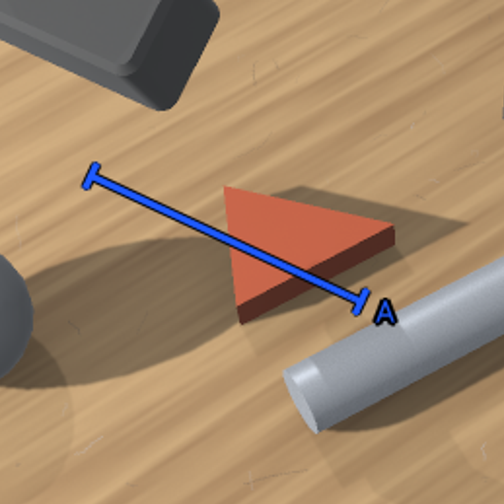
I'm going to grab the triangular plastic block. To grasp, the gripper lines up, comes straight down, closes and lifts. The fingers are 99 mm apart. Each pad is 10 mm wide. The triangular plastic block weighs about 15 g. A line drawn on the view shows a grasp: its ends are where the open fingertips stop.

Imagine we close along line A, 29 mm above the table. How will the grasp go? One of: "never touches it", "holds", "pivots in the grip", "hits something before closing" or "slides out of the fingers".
never touches it
